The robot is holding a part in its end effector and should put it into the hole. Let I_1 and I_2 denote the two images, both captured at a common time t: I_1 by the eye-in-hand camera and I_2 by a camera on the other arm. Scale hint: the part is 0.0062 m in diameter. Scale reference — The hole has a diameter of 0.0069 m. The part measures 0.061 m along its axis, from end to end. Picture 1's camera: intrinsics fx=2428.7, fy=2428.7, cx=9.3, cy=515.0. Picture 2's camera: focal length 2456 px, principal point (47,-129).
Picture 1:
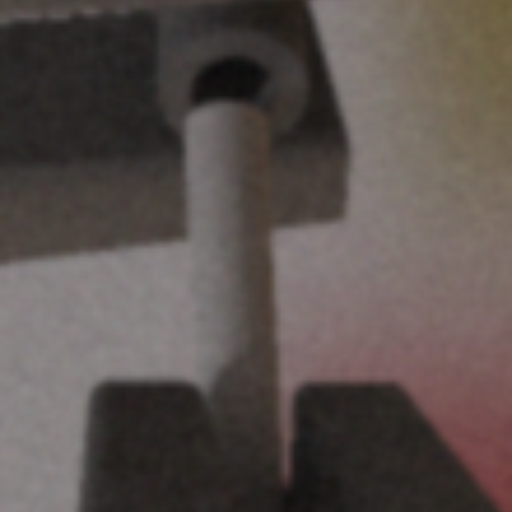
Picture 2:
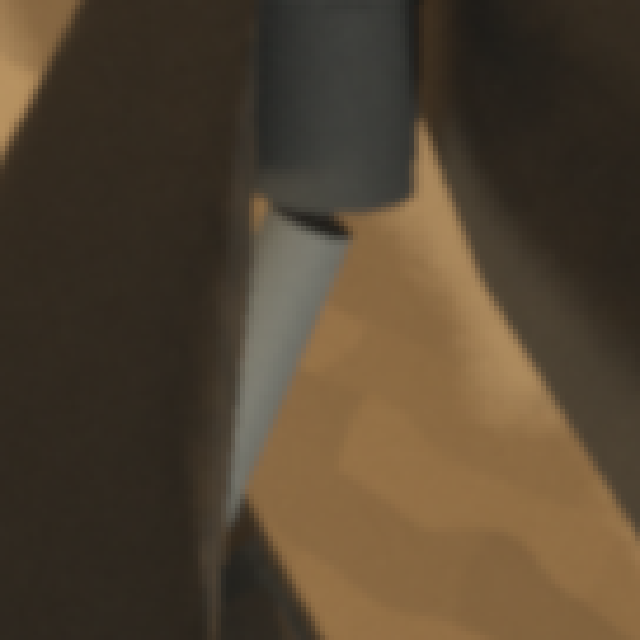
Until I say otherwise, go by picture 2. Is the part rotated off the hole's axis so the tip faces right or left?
Right
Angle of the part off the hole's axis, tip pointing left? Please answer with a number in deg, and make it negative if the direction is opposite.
-21
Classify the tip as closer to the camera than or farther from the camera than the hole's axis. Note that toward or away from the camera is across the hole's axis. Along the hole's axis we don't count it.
Closer
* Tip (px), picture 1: (225,124)
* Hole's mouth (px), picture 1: (233,92)
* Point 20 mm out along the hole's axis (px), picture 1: (241,260)
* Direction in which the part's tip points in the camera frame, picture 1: [-0.01, -0.92, 0.39]
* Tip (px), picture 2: (310,218)
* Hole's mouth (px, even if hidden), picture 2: (332,186)
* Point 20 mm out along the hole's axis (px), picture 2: (325,457)
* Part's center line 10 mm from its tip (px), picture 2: (257,344)
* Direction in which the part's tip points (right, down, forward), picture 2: [0.35, -0.91, -0.21]
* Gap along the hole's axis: 2.0 mm
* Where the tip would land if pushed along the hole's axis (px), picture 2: (311,189)
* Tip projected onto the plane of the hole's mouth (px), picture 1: (224,107)
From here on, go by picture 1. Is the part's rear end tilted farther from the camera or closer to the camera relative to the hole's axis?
Farther
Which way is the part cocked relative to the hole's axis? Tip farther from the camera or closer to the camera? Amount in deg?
Closer, 21°
